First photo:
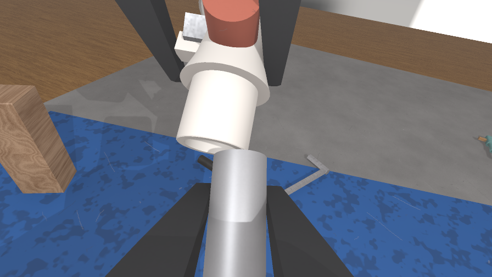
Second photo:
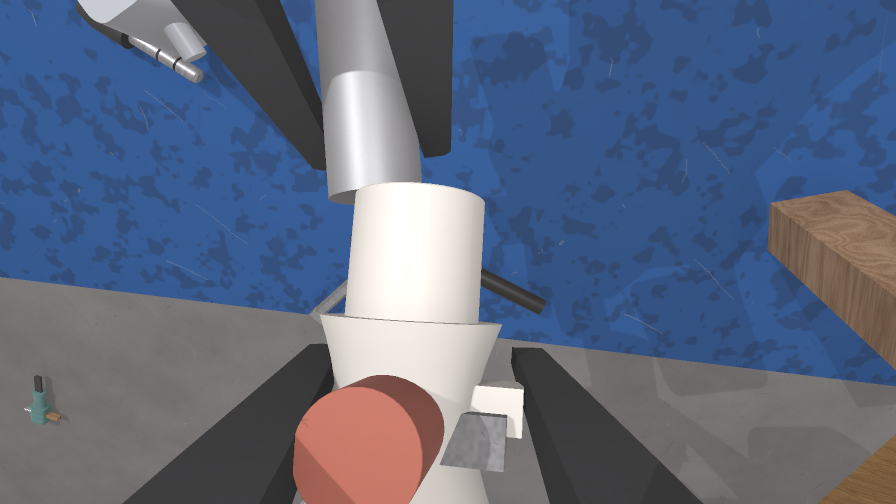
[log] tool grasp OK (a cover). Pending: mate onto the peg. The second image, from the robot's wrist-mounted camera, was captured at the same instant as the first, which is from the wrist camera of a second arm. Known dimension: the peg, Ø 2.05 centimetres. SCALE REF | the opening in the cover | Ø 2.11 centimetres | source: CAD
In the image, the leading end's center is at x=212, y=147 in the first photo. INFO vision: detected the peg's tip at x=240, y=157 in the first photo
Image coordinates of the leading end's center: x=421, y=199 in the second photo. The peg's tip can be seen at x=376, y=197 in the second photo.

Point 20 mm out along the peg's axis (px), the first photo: x=242, y=111
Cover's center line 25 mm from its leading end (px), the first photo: x=225, y=88
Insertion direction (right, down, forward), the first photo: [-0.03, 0.93, -0.37]
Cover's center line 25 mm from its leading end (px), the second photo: x=412, y=319
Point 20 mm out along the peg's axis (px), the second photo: x=383, y=287
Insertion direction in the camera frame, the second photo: [-0.09, -0.99, 0.06]
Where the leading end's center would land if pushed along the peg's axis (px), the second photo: x=420, y=188
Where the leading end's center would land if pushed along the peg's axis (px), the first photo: x=211, y=153

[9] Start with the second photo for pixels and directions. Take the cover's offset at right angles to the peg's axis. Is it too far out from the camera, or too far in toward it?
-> Too far in toward the camera, 6.2 mm.

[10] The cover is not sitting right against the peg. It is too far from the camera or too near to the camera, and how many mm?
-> Too near to the camera, by 6.2 mm.

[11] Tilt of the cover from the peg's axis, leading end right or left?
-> Right

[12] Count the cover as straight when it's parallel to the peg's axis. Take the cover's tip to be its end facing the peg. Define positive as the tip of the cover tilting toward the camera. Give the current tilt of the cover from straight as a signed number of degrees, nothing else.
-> -3

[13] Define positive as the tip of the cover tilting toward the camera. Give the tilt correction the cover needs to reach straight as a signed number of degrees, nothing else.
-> 3
